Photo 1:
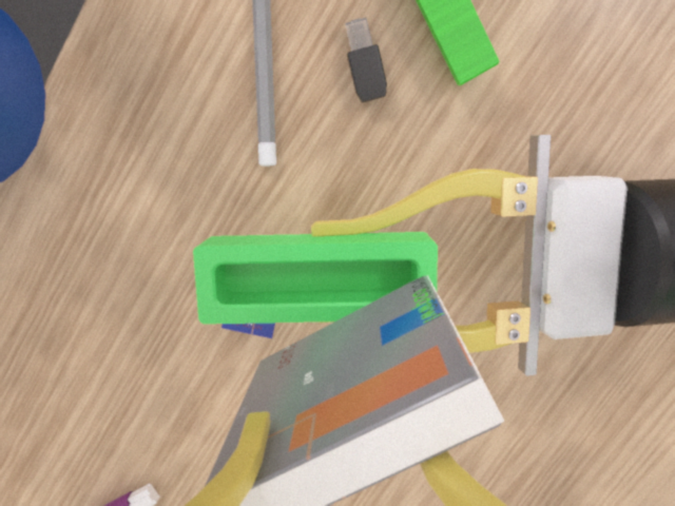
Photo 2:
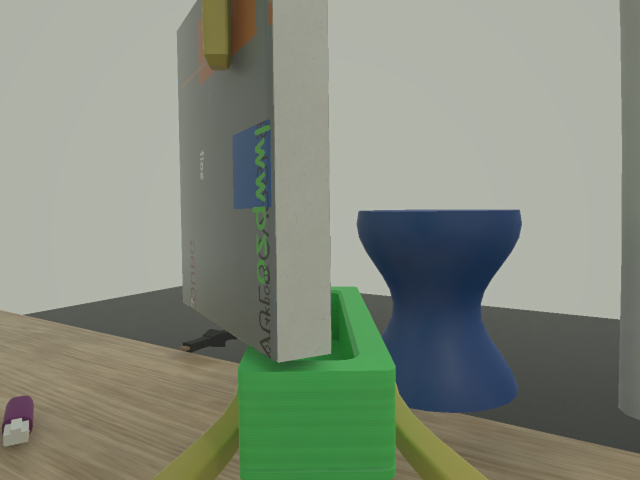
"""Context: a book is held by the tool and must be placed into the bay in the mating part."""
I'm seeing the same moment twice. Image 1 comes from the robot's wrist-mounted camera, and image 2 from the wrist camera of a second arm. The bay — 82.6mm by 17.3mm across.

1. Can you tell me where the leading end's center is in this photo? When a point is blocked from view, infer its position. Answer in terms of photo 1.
(348, 333)

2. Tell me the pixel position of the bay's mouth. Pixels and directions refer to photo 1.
(316, 283)

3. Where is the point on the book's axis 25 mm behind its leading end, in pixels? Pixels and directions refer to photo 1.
(347, 358)

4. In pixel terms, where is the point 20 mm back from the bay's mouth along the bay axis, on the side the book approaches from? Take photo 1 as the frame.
(313, 298)

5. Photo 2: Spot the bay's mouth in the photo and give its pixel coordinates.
(316, 315)

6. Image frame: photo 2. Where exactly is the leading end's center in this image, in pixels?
(240, 322)

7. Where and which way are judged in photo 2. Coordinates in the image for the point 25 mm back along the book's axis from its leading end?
(238, 231)

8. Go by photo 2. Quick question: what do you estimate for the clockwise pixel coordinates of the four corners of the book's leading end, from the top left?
(183, 302), (220, 299), (332, 352), (275, 362)

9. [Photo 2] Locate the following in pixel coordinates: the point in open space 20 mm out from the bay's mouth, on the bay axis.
(315, 249)

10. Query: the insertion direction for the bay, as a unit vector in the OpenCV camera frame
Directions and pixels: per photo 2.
[0.01, 1.00, 0.07]

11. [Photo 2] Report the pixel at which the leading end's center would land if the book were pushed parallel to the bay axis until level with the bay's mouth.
(240, 326)

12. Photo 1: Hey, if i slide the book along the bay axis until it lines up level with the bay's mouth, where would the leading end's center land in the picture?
(348, 331)

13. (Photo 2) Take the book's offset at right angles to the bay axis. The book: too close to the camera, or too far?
Too close

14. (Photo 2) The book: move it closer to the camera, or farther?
Farther

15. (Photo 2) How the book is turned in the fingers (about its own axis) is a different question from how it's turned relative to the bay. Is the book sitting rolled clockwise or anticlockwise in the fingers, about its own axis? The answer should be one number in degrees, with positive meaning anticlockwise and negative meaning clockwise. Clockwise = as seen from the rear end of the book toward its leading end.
28

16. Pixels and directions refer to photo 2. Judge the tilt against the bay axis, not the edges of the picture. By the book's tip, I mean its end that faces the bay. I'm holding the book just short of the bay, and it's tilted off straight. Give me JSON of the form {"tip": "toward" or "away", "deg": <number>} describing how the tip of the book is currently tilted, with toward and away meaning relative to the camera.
{"tip": "toward", "deg": 2}

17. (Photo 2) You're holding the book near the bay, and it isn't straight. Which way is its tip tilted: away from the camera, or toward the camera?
toward

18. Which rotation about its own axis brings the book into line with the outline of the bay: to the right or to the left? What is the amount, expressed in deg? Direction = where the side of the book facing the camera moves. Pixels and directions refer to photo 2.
28 degrees left

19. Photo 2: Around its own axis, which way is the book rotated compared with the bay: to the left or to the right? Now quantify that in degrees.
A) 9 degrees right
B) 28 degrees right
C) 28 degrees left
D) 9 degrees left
B

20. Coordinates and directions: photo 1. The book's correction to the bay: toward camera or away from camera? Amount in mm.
Toward camera, 19.9 mm.

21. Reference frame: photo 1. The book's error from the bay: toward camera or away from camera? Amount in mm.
Away from camera, 19.9 mm.
